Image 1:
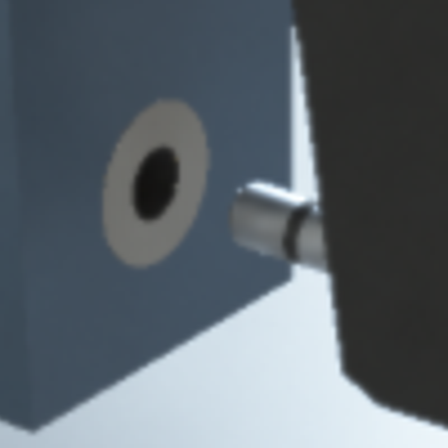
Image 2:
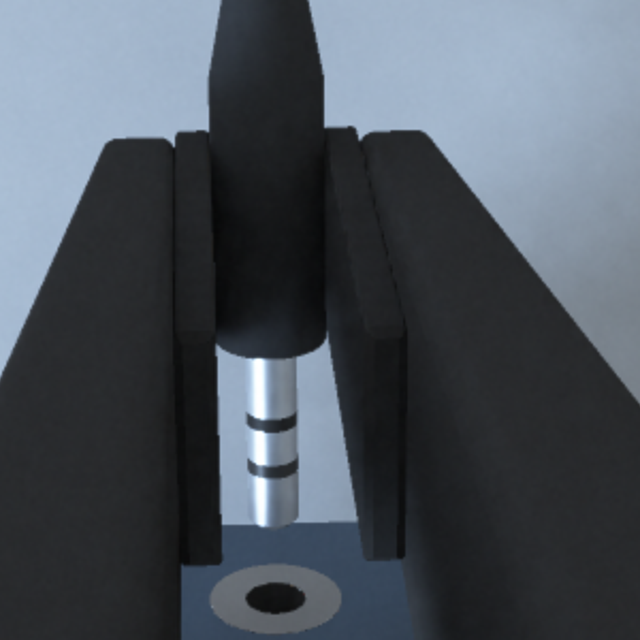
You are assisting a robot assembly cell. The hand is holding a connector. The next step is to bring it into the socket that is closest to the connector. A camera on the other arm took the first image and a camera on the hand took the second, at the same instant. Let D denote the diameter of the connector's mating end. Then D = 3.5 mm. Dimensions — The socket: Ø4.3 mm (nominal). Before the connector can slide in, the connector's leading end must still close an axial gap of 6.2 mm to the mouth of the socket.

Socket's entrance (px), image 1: (155,183)
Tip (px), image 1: (242,211)
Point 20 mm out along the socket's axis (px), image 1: (445,279)
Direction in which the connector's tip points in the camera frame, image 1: [-0.78, -0.39, 0.49]
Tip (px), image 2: (273,521)
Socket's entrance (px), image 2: (275,598)
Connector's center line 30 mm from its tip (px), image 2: (266,110)
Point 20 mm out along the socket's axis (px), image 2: (271,339)
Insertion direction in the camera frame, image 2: [0.03, 0.94, 0.33]
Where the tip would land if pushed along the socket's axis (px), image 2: (275,598)
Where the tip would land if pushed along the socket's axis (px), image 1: (155,183)

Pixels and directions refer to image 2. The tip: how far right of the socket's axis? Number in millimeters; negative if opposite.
0.0

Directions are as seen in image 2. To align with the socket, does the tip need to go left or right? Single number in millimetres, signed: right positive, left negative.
0.0
